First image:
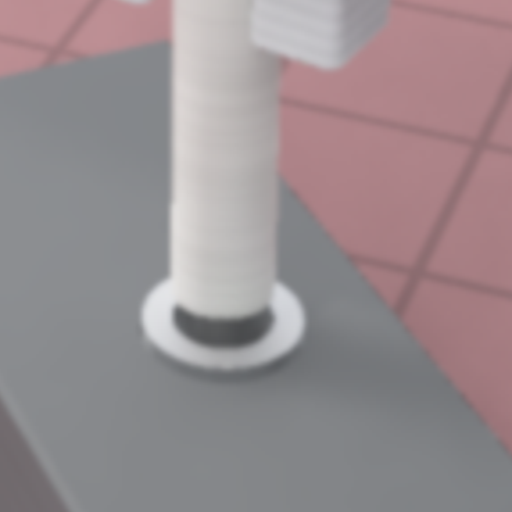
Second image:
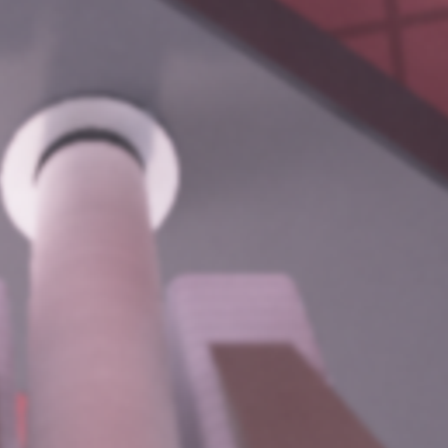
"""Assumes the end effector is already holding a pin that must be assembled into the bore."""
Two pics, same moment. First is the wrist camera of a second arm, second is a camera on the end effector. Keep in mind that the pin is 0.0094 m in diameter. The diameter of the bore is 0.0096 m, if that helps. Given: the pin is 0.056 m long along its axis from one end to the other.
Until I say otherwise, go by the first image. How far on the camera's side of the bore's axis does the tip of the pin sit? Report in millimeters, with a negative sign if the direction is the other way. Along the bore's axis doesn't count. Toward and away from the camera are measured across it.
-0.1

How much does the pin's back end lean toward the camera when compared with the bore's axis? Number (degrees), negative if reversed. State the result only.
-6

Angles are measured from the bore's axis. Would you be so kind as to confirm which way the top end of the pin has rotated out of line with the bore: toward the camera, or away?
Away

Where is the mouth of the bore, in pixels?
(223, 316)

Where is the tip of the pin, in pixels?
(223, 290)

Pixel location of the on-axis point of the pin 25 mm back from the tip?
(227, 46)

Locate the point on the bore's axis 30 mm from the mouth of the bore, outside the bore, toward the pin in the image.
(234, 43)

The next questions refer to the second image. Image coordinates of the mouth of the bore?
(90, 179)

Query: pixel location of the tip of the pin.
(91, 195)

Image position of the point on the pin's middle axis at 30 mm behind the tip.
(98, 359)

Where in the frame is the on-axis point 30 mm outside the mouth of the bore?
(125, 367)

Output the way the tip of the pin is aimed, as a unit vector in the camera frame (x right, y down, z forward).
[0.06, -0.36, 0.93]

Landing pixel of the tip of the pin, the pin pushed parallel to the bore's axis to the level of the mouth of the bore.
(88, 179)

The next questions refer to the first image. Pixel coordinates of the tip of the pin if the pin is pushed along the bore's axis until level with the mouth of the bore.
(222, 316)

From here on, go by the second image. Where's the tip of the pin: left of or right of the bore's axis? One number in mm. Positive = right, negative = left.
-0.1

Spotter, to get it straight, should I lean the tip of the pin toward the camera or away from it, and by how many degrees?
Toward the camera, 5°

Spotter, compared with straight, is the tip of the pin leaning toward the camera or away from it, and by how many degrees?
Away from the camera, 5°
